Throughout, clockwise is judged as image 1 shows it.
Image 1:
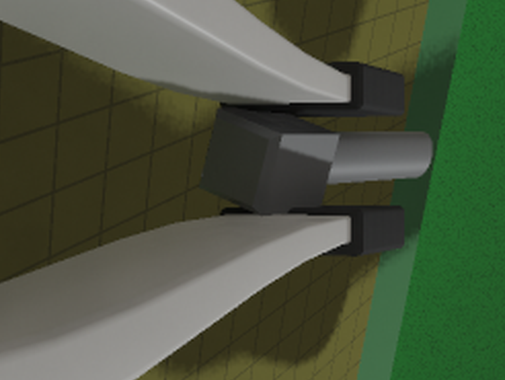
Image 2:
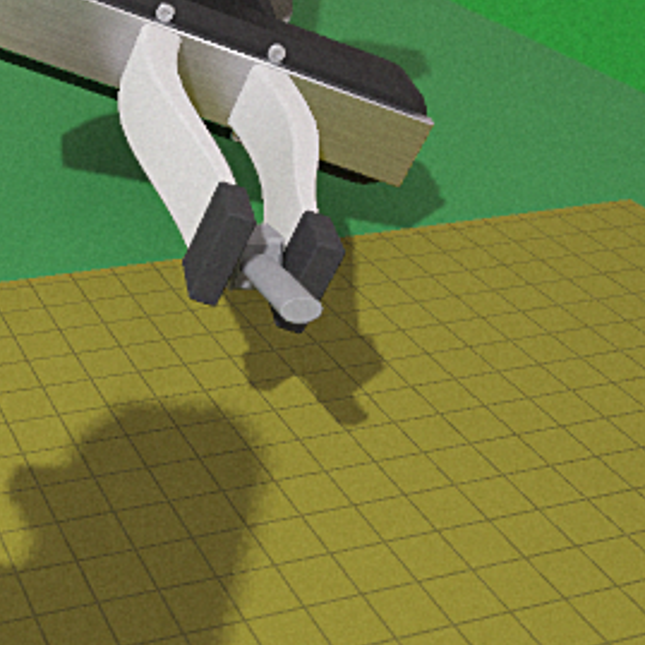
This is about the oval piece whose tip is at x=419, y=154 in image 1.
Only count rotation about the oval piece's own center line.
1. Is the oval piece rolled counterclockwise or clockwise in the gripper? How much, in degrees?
Clockwise, 19 deg
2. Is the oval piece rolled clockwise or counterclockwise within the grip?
Clockwise
